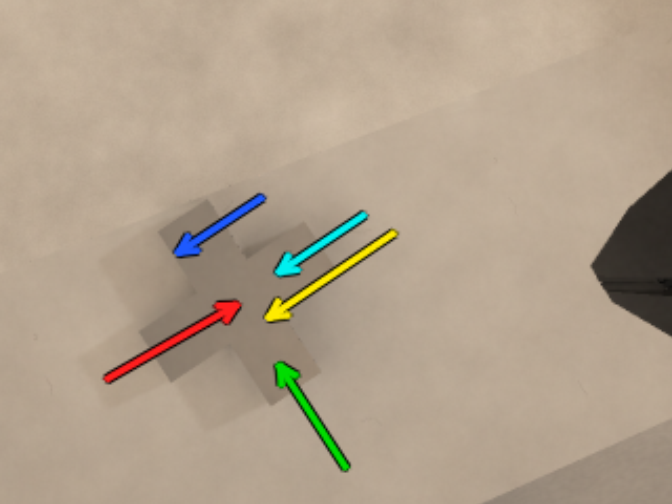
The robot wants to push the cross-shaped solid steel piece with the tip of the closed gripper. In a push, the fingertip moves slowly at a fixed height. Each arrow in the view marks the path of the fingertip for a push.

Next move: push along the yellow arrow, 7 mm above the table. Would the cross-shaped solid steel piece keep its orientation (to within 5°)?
No.
